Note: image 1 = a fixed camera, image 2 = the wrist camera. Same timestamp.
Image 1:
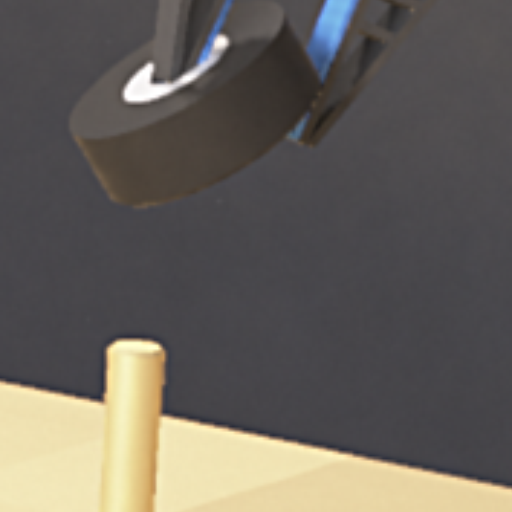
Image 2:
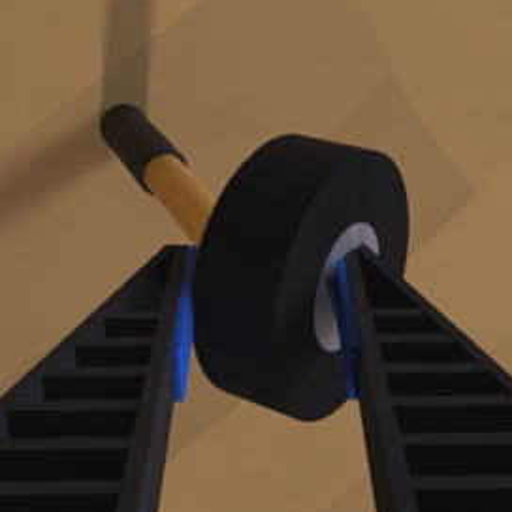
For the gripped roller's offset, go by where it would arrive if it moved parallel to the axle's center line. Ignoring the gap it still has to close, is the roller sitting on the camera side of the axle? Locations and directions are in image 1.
Yes
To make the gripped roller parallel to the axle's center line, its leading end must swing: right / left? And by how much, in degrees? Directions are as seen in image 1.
Left, 31.9°
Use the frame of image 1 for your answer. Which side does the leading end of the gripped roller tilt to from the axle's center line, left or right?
Right
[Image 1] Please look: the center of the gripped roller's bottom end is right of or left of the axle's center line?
Right
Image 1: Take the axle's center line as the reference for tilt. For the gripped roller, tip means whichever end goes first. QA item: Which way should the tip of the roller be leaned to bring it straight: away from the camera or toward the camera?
The tip should be leaned 15.1° toward the camera.
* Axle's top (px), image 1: [137, 346]
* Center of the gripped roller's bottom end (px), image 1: [215, 137]
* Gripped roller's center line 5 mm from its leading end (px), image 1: [201, 112]
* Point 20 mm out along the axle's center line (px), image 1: [145, 226]
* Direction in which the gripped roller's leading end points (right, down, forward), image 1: [0.48, 0.83, 0.27]
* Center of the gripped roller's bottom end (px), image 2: [267, 263]
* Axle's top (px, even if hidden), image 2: [224, 243]
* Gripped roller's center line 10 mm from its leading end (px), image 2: [326, 280]
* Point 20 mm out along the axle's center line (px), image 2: [263, 288]
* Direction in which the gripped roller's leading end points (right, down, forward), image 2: [-0.84, -0.21, 0.49]
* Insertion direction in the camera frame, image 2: [-0.39, -0.34, 0.86]
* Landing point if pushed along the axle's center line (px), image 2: [192, 181]
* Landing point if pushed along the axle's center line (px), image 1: [201, 362]
